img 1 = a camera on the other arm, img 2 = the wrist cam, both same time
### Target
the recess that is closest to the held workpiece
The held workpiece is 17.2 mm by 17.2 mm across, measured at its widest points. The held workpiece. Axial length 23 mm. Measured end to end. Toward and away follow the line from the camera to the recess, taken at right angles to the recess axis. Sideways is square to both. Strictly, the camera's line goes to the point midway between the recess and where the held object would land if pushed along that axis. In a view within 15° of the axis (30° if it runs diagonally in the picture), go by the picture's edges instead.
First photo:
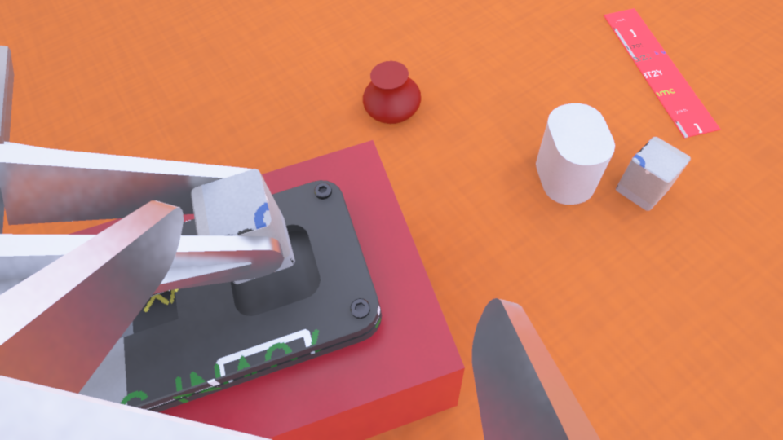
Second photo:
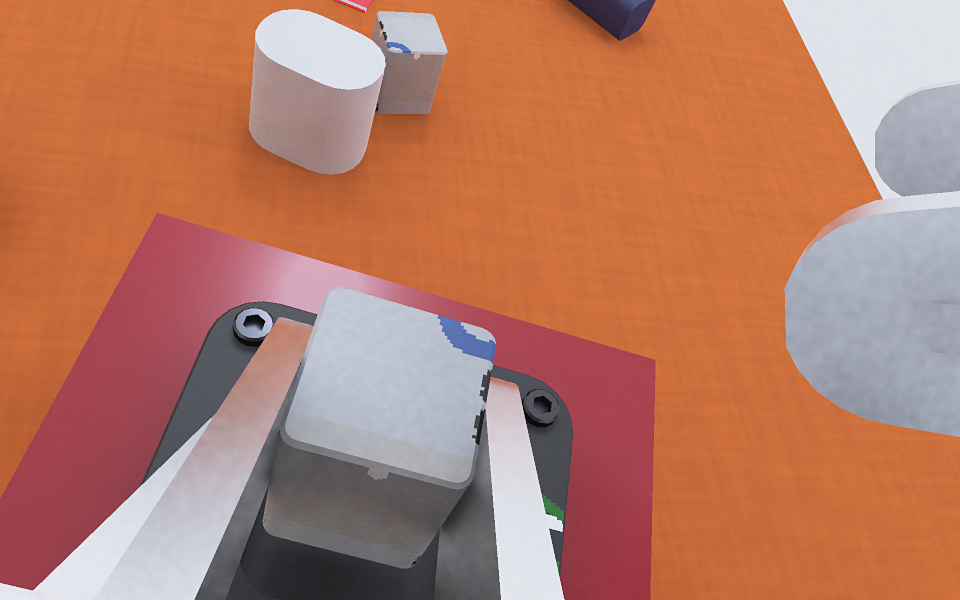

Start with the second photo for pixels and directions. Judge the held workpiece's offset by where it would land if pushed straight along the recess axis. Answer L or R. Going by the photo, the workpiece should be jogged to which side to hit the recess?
R
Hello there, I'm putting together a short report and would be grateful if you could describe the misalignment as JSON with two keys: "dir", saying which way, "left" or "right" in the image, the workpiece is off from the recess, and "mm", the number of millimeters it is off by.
{"dir": "left", "mm": 1.7}
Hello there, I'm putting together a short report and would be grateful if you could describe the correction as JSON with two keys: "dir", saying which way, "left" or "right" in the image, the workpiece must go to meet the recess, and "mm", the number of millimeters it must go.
{"dir": "right", "mm": 1.7}
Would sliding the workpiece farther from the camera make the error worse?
No
